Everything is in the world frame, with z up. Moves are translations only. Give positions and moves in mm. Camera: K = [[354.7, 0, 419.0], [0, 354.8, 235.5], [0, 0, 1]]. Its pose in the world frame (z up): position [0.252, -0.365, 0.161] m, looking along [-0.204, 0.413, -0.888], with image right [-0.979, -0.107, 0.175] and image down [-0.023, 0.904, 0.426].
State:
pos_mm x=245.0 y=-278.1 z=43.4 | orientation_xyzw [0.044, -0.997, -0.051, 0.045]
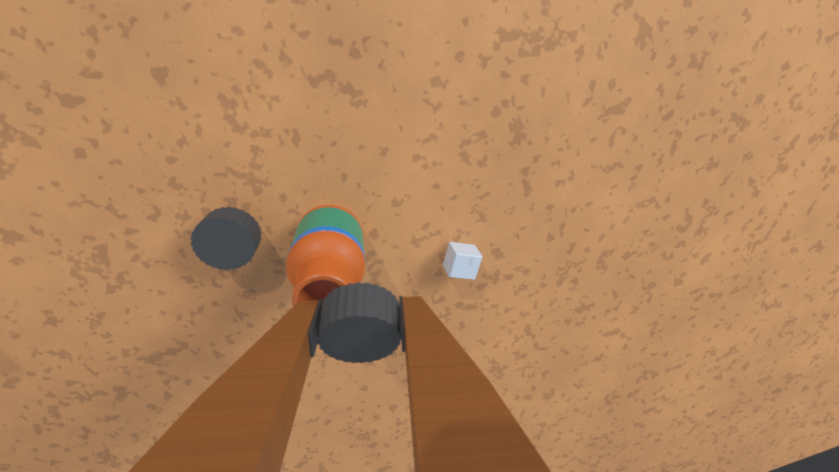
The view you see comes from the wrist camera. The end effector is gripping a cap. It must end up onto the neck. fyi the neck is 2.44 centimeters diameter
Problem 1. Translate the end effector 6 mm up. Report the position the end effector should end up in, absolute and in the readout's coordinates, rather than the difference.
x=245.0 y=-278.1 z=49.4
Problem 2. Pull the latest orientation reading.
[0.044, -0.997, -0.051, 0.045]
